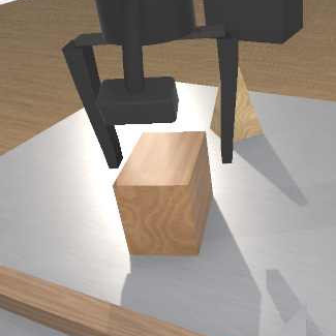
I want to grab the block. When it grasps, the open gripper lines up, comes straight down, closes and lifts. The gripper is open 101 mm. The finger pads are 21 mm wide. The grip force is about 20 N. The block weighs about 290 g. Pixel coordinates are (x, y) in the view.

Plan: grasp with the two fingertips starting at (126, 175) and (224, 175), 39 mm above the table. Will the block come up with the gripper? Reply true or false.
true
